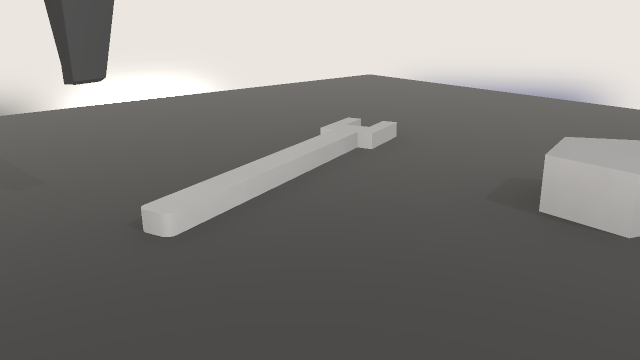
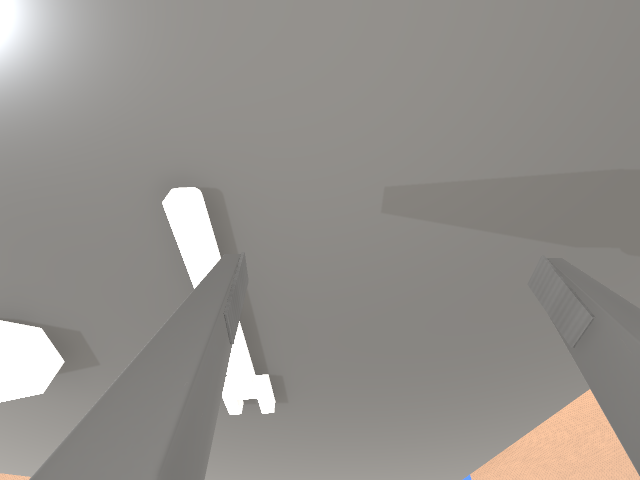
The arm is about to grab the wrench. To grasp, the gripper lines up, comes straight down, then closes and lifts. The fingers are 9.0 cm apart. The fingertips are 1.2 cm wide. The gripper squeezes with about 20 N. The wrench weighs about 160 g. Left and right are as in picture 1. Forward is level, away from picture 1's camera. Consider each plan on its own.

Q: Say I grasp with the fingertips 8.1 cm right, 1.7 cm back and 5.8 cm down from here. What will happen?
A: A finger hits the table on the way in.

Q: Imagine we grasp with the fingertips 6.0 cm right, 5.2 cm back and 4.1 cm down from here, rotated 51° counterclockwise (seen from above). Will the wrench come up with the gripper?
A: No.

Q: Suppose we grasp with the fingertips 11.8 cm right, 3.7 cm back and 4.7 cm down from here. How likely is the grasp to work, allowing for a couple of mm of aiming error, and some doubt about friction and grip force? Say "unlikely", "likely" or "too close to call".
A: unlikely

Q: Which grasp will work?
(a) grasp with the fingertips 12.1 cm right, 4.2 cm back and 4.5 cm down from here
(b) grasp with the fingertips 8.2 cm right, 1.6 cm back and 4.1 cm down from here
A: (b)
